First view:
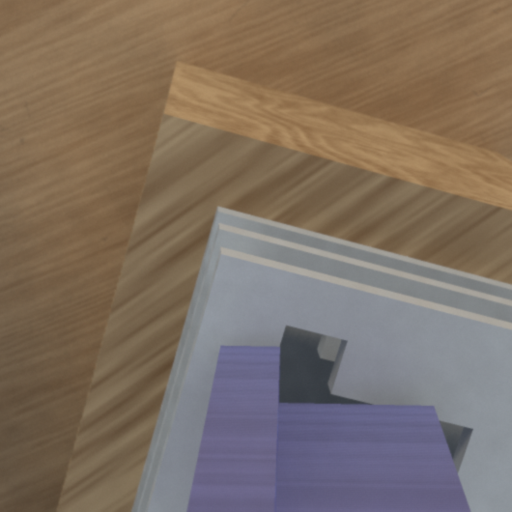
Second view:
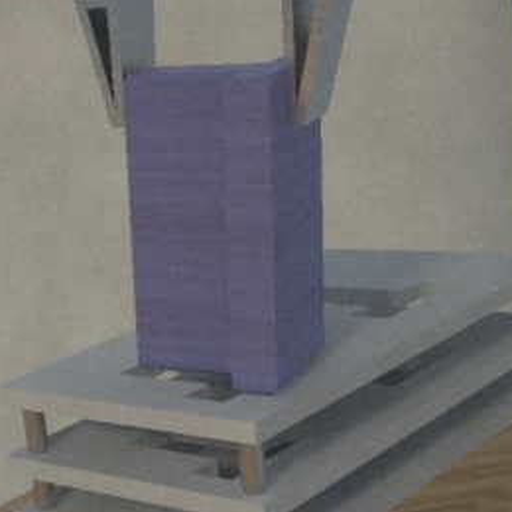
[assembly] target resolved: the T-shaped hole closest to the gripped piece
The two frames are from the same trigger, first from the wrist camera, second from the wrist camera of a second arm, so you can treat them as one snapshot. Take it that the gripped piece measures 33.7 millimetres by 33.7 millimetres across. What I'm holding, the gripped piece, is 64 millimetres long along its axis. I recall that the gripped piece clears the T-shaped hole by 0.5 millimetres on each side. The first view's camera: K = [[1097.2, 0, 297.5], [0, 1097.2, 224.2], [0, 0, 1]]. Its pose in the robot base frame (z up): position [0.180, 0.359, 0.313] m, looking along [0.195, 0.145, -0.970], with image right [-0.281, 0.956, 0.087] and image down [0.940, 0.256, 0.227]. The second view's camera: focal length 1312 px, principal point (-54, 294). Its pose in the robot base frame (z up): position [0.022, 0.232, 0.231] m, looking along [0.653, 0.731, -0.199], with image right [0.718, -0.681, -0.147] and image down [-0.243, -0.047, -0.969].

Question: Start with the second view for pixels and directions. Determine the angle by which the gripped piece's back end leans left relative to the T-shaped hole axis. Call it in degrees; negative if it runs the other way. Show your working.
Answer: Tip at (224, 365)
50 mm back along its center line: (216, 136)
If it were straight, that would be at (199, 135)
The difference has a component of 16.4 px right
At about 4.93 px/mm, that's 16.4 / 4.93 = 3.3 mm
Its back end leans asin(3.3 / 50) = 4° that way, so its tip points left
Answer: -4
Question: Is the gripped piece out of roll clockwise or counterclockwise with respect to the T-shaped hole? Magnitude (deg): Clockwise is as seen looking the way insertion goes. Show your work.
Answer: Across its tip, its midline runs from (156, 358) to (296, 371)
Matched to the T-shaped hole, that would run from (166, 353) to (288, 377)
So it's rolled about 15° counterclockwise
Answer: 15° counterclockwise
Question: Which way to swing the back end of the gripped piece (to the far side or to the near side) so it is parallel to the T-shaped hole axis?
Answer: far side
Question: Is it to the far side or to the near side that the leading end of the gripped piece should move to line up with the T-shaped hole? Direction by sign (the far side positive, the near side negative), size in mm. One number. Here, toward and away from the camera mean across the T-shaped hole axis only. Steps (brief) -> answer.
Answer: The second view: tip at (224, 365), T-shaped hole at (203, 370)
The first view: tip at (325, 445), T-shaped hole at (358, 449)
Let g be the gap along the axis, d the offset away from the second view's camera, and s the offset to the right in the second view
s ≈ 4.6 mm
In the second view it looks 0.8 mm out along the axis: 0.96 g + 0.28 d = 0.8
In the first view it looks -2.1 mm out along the axis: 0.44 g + 0.9 d + 0.05 s = -2.1
Solving: g = 1.9 mm, d = -3.5 mm
Answer: +3.5
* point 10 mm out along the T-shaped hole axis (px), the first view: (367, 477)
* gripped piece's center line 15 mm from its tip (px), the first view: (328, 486)
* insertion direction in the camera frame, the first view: [-0.09, -0.23, 0.97]
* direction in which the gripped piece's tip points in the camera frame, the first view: [-0.01, -0.20, 0.98]
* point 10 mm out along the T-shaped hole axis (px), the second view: (198, 326)
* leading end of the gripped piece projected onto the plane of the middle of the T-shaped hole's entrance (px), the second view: (225, 373)
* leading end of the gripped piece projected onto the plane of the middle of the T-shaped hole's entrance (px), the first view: (324, 441)
